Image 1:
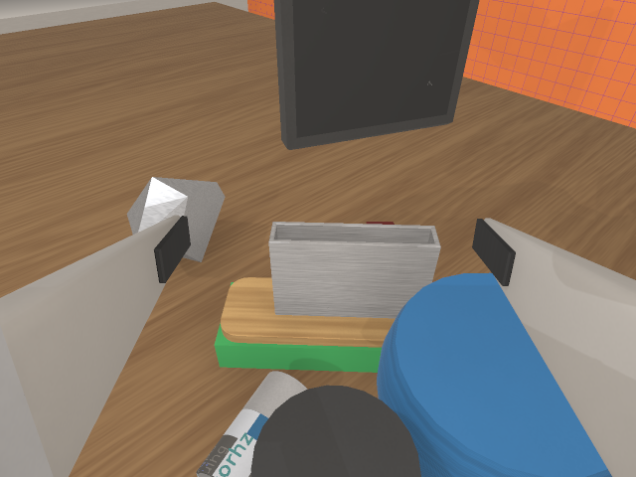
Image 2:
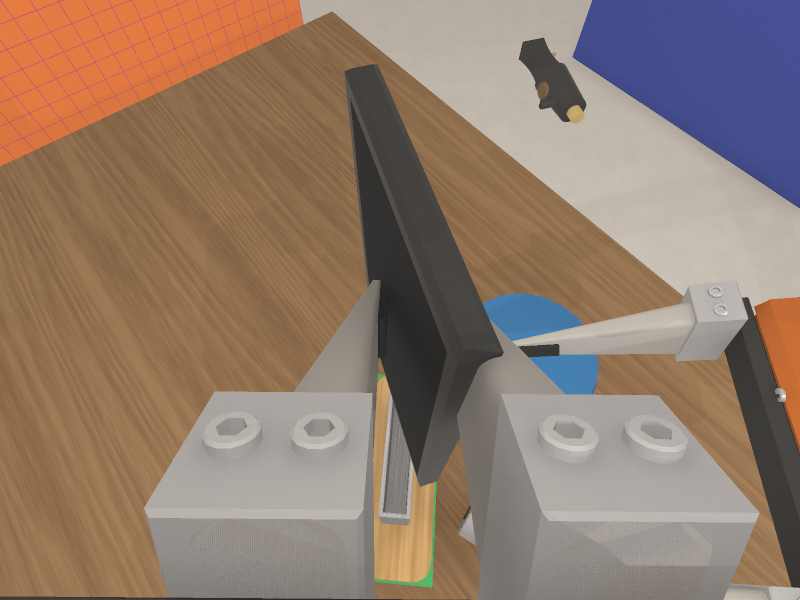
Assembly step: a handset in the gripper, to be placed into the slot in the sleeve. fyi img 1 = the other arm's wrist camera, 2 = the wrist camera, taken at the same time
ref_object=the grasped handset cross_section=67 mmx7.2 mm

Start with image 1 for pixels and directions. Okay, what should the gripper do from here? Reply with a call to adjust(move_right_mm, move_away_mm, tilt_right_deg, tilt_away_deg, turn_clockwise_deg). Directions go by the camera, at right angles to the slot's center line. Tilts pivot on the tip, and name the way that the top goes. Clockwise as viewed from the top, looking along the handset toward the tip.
adjust(-3.2, 0.0, 0, 0, 22)
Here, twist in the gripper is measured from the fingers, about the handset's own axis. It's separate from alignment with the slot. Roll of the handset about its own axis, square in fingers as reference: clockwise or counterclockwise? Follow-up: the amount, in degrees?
17° counterclockwise
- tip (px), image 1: (370, 134)
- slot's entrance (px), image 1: (353, 233)
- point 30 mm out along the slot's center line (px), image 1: (358, 175)
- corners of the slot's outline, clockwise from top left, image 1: (276, 223), (431, 227), (435, 243), (273, 239)
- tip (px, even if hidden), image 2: (402, 403)
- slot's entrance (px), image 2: (400, 437)
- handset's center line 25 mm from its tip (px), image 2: (403, 384)
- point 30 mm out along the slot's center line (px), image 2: (400, 422)
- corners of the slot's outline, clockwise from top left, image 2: (395, 370), (416, 371), (406, 514), (382, 511)
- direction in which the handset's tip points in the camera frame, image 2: [0.00, 0.46, 0.89]
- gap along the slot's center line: 0.0482 m
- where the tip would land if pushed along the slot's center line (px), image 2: (401, 430)
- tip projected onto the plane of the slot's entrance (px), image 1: (361, 233)
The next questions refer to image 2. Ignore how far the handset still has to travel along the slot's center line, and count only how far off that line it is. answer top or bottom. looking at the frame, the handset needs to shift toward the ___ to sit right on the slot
bottom
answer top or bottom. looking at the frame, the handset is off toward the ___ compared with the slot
top
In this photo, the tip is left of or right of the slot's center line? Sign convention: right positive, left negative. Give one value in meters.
+0.0006
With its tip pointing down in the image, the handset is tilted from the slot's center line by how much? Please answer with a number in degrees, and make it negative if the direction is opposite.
0
